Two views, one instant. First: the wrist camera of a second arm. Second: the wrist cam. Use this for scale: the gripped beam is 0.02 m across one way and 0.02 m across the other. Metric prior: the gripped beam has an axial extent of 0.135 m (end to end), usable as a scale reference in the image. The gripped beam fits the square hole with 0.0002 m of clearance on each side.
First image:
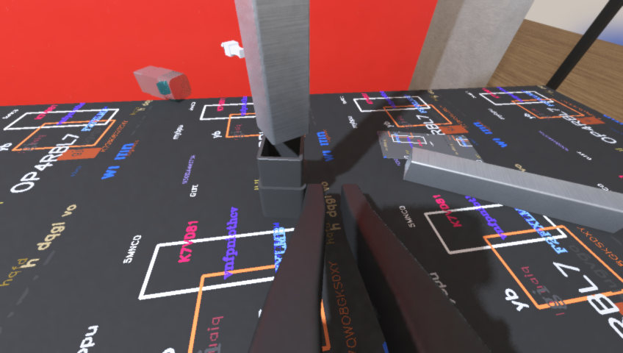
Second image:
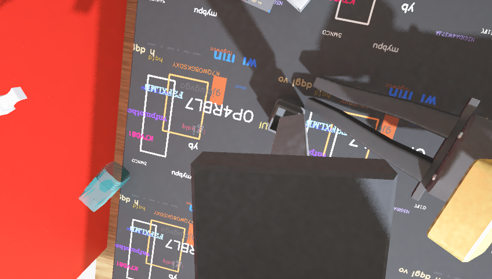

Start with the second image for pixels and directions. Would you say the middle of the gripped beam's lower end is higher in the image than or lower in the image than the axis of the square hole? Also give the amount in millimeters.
0.4 mm lower
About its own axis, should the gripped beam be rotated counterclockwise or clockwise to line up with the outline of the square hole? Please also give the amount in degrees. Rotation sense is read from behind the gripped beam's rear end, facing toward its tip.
32 degrees clockwise
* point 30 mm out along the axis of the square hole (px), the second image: [283, 130]
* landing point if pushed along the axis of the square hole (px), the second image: [293, 123]
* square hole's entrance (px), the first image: [281, 145]
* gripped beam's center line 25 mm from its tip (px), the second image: [292, 135]
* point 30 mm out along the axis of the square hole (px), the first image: [278, 93]
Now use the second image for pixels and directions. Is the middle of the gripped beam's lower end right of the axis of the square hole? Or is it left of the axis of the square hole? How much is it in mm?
7.2 mm right
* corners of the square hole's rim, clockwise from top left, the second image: [278, 107], [301, 116], [291, 137], [269, 128]
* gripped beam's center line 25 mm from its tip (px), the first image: [278, 77]
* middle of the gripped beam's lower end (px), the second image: [293, 127]
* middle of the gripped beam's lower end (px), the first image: [283, 128]
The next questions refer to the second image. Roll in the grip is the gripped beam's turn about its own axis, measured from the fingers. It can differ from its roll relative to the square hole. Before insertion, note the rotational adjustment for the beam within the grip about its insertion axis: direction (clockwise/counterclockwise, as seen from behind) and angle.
Clockwise, 11°
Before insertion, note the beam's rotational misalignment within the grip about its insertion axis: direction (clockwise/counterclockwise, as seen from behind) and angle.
Counterclockwise, 11°
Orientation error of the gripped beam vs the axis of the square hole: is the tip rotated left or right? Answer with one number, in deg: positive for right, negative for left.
0
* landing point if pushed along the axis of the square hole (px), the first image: [284, 153]
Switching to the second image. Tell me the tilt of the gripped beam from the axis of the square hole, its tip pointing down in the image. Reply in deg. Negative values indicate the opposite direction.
-2
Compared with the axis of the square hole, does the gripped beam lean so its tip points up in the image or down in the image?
up
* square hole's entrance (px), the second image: [285, 122]
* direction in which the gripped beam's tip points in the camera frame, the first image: [0.00, 0.71, 0.70]
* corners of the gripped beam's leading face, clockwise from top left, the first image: [256, 124], [291, 114], [310, 132], [273, 145]
